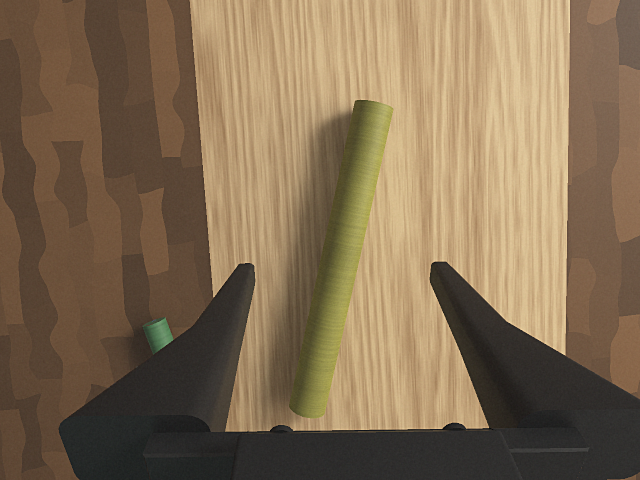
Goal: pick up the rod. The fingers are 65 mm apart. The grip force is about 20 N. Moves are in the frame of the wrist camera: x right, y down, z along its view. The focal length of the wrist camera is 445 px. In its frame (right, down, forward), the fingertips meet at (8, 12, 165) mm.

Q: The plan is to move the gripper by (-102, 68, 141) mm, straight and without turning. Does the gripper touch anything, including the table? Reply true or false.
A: false

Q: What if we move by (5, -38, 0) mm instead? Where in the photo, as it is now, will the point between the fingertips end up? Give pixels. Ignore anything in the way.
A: (357, 169)

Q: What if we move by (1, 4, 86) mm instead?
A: (337, 268)

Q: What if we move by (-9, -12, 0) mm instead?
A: (318, 239)

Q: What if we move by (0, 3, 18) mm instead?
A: (340, 277)

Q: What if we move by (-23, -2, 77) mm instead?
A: (292, 259)

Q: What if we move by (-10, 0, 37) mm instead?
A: (317, 266)

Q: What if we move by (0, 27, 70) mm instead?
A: (335, 313)

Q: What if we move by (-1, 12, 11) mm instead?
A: (338, 300)
